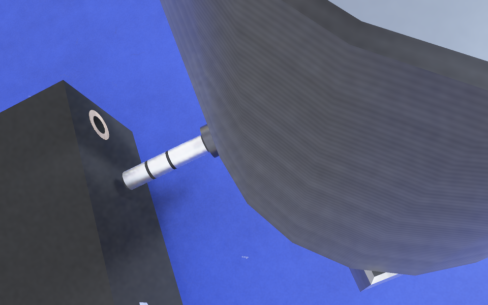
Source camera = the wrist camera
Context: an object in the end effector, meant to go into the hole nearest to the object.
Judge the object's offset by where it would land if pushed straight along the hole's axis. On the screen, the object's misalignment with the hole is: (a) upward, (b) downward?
(b) downward
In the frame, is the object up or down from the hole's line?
It's down from the line in the frame.
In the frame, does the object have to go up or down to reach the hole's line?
It has to go up in the frame.
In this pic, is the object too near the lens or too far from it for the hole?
Too near
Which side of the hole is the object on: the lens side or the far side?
the lens side
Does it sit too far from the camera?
No.
